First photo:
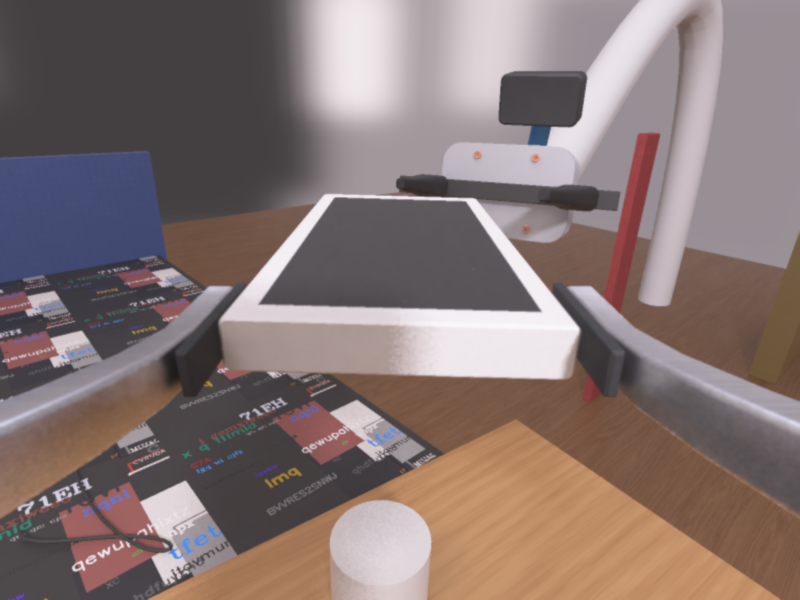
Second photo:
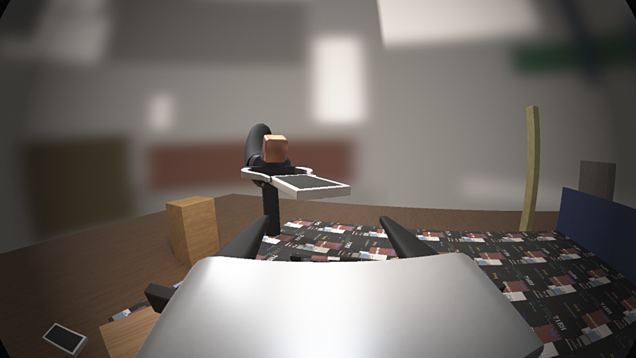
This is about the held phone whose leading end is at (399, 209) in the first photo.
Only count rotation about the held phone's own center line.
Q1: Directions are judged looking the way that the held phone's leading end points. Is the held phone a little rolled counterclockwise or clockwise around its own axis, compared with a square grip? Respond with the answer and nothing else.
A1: clockwise

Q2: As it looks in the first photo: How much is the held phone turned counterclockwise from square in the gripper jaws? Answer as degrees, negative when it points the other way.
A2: -2

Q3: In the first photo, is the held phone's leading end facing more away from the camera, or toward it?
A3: away

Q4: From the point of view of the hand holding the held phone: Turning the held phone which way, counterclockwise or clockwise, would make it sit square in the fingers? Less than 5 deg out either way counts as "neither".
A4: neither

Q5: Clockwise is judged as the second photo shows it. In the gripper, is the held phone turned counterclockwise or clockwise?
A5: counterclockwise
